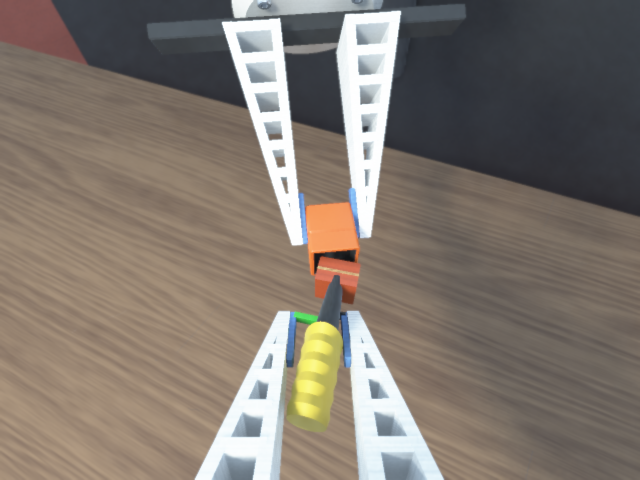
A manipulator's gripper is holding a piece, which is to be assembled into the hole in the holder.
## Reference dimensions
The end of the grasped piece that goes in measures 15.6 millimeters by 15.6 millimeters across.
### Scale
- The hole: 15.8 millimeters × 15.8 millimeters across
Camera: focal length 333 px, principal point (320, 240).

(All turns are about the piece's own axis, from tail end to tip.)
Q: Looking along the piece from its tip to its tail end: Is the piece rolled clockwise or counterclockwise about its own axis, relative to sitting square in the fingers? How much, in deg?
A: 0°
